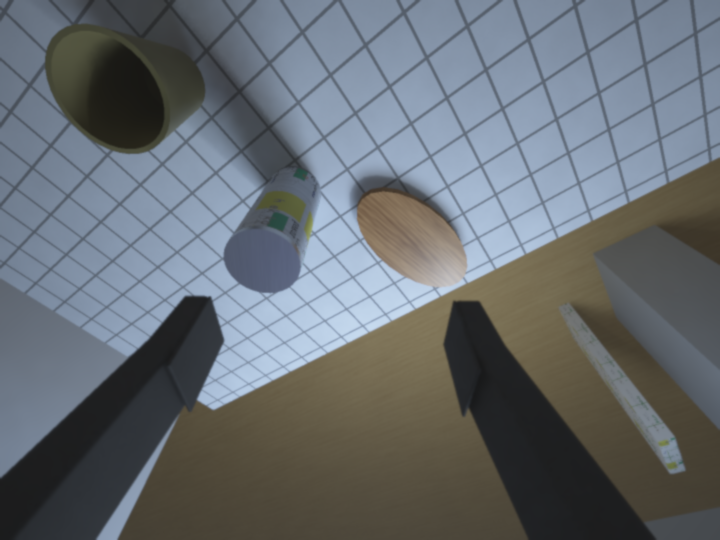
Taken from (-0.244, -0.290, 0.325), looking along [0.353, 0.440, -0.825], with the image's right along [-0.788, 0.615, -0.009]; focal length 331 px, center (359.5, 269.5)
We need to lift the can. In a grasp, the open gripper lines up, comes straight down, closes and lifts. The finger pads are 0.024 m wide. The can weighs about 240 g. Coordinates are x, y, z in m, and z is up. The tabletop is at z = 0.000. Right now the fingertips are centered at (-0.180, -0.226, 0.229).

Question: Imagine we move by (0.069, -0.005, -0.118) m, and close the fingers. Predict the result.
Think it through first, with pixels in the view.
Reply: Open fingertips: (212, 248) and (331, 250)
Their height above the table: 0.111 m
Way in: clear.
The fingers overlap it by 0.023 m from their tips.
Width at the pads: 0.052 m
Once gripped, the pads press on it head-on.
Weight: about 240 g
Center of mass: (282, 220), 0.003 m horizontally from the middle of where it's gripped
The pads can hold that.
Answer: It's held firmly, and lifts cleanly.
